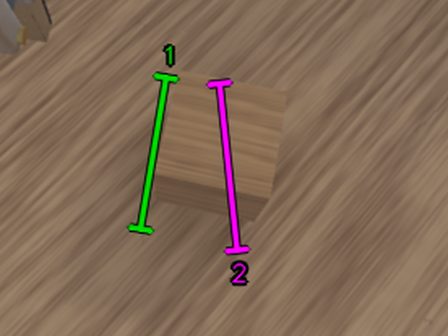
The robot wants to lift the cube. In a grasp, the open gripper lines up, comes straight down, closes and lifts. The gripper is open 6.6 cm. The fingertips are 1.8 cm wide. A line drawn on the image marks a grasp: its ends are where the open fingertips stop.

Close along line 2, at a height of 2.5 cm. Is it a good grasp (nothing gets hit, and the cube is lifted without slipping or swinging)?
Yes
